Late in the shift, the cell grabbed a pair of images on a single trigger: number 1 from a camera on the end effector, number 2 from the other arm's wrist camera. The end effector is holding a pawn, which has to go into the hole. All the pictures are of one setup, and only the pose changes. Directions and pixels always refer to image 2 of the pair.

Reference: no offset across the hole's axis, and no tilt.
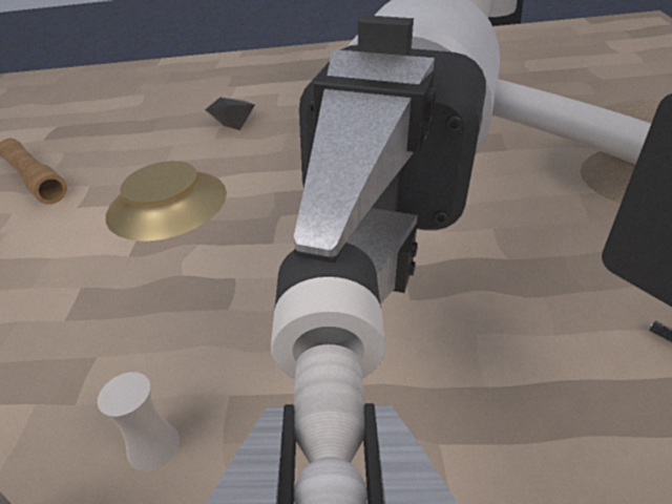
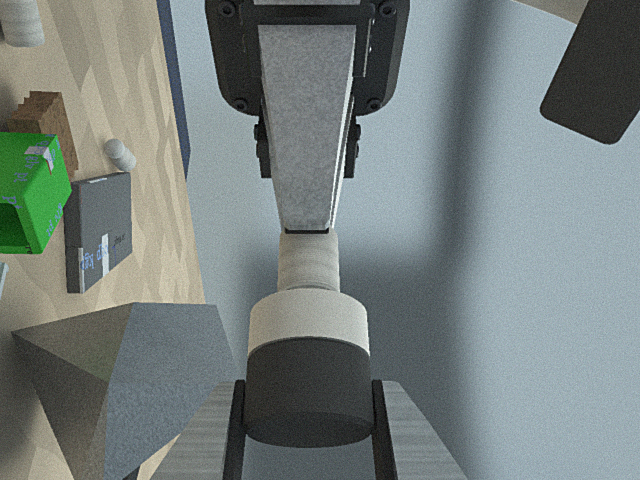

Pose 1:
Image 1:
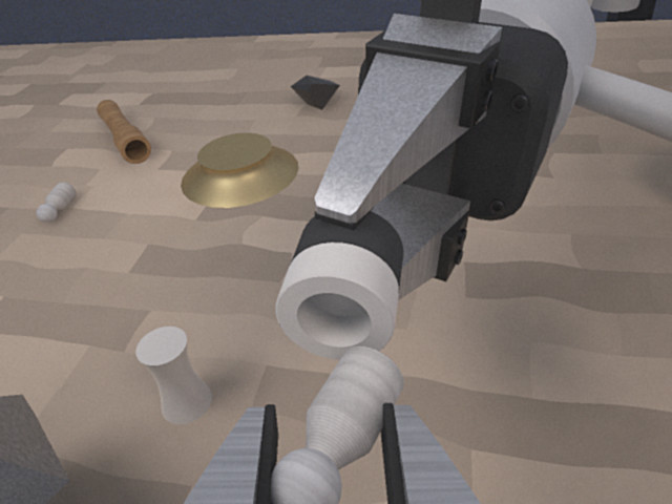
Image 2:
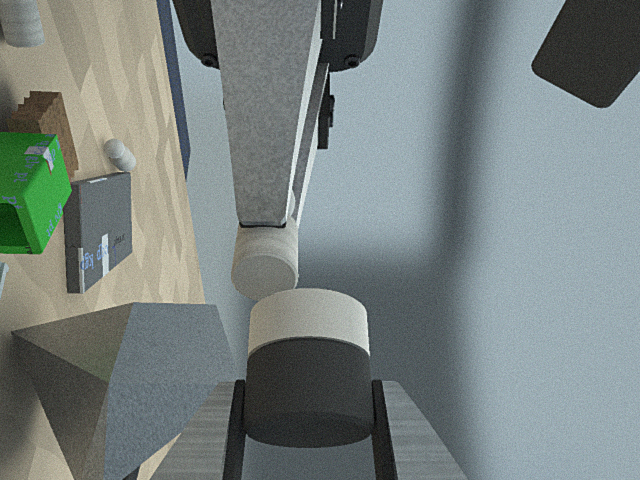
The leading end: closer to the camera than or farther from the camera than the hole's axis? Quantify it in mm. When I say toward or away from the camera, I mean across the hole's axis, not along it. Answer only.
8.4 mm closer
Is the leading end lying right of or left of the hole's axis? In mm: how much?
9.2 mm left
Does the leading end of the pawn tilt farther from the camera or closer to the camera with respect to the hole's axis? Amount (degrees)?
17.7° closer
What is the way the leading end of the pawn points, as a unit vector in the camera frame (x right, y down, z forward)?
[0.02, 0.62, -0.79]

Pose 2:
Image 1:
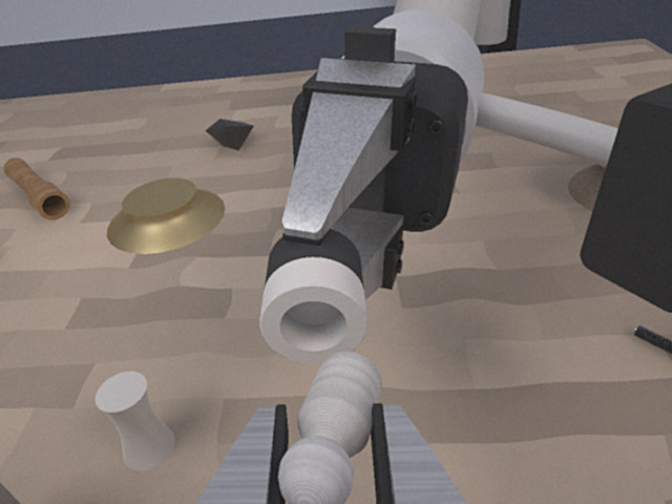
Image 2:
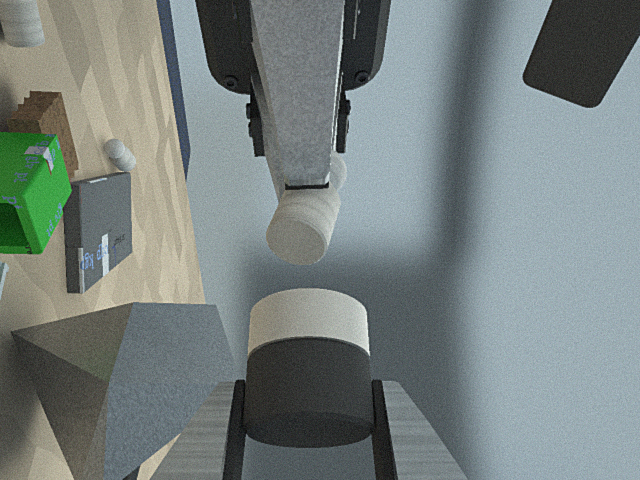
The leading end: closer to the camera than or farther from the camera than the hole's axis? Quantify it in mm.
7.6 mm closer
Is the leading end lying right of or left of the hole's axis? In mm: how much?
2.8 mm left
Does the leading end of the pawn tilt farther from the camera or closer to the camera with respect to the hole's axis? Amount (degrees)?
14.4° closer
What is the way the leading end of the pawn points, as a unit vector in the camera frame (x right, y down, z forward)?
[-0.23, 0.64, -0.73]

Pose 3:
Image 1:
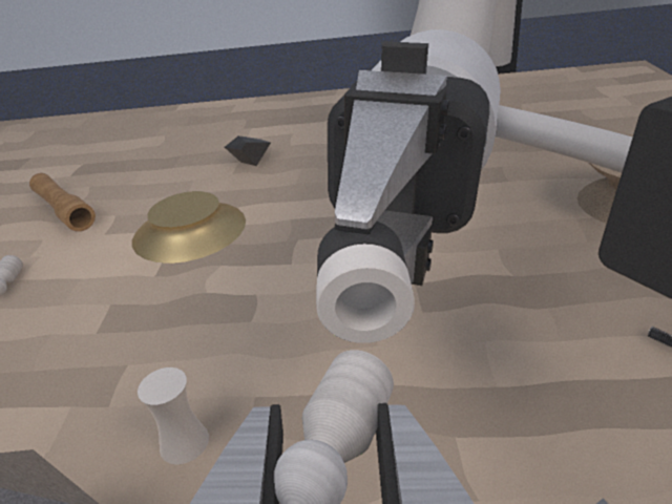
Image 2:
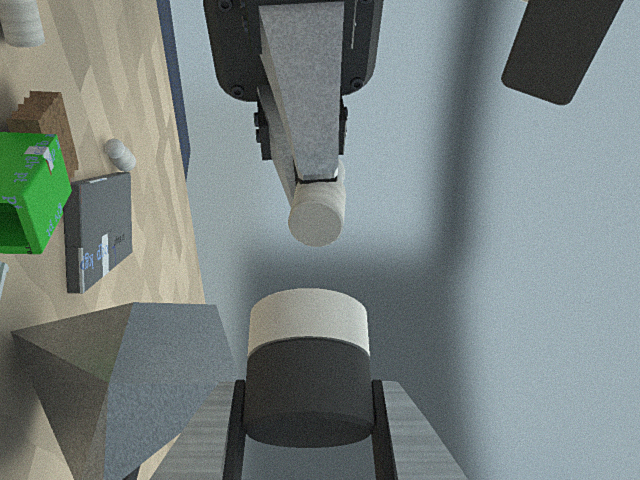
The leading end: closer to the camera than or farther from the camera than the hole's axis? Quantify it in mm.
2.4 mm farther
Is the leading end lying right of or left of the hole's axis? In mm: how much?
1.6 mm right
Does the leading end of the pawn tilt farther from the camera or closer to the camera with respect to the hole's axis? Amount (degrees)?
21.8° closer
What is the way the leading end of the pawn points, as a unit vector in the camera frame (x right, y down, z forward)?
[-0.10, 0.56, -0.83]

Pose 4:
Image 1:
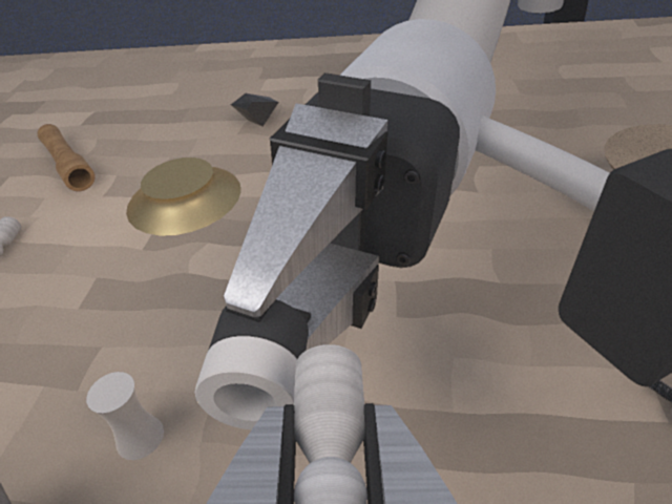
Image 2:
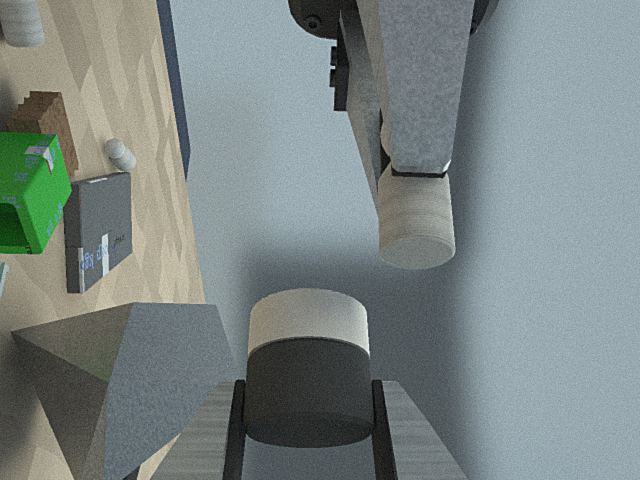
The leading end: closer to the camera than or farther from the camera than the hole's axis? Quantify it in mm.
17.8 mm closer
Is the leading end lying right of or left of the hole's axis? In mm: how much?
21.6 mm right
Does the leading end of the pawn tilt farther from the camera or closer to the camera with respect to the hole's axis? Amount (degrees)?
6.0° farther
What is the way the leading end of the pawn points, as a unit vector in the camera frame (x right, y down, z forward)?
[-0.05, 0.88, -0.47]
